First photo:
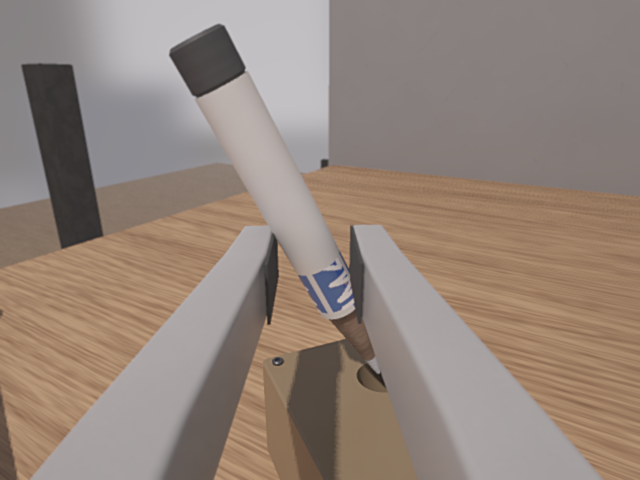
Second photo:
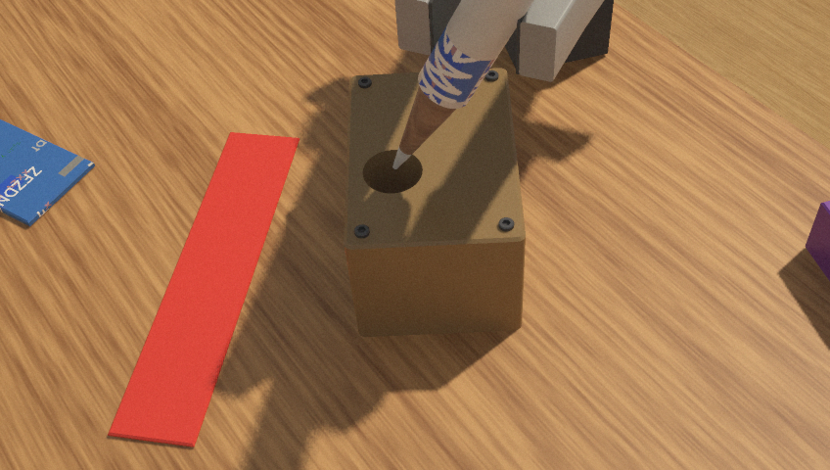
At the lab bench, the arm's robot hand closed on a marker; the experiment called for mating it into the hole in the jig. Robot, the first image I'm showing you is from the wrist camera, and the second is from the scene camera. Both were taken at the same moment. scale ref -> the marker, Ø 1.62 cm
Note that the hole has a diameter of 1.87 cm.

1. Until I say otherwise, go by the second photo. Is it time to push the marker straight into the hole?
No. Tilt the marker's top 26° to the left and 4° further from the camera, pivoting on its lower end. Then push it straight in.
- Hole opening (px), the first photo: (380, 376)
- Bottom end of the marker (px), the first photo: (378, 371)
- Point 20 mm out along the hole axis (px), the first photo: (383, 331)
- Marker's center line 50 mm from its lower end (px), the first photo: (324, 273)
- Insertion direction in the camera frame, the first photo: [0.00, 0.94, 0.34]
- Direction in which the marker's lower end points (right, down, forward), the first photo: [0.42, 0.79, 0.44]
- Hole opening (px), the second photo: (392, 171)
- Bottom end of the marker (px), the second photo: (395, 167)
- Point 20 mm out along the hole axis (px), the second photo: (387, 124)
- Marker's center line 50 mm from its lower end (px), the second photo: (464, 54)
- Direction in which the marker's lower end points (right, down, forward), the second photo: [-0.39, 0.57, 0.72]
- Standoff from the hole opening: 2 mm
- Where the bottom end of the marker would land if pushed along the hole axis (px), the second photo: (395, 171)
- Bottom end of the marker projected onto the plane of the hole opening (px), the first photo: (378, 376)
